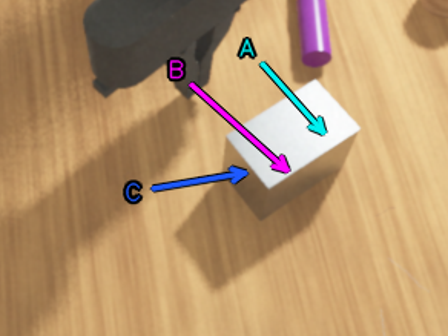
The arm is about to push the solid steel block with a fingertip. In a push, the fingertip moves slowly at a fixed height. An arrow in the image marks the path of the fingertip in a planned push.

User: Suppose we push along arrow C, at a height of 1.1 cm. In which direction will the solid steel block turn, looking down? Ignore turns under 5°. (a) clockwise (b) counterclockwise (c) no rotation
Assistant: c
